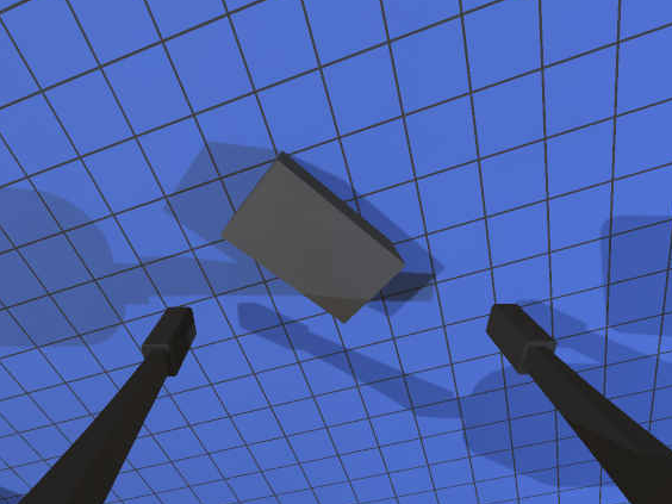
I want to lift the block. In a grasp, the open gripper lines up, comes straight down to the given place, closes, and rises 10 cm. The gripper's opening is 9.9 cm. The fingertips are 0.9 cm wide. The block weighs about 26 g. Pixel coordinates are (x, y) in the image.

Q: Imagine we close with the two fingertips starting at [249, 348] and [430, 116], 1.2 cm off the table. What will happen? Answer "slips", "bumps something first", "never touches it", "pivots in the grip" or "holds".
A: holds
